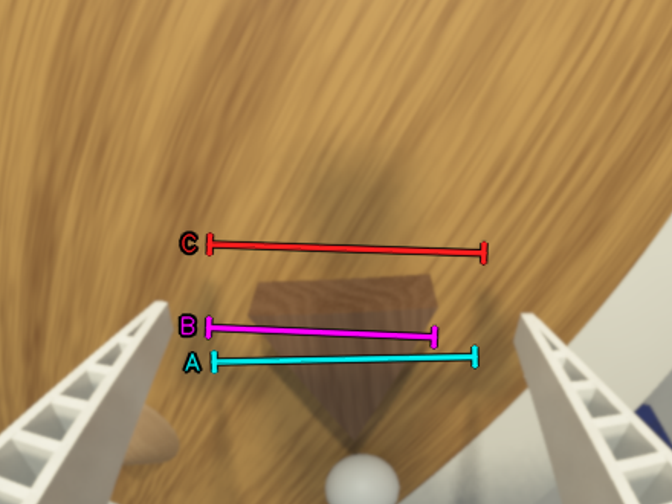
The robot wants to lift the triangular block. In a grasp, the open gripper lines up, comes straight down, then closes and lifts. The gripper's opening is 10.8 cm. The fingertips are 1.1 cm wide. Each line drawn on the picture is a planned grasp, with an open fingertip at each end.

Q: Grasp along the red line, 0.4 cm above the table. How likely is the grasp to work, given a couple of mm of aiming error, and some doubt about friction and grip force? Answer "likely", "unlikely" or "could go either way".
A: unlikely
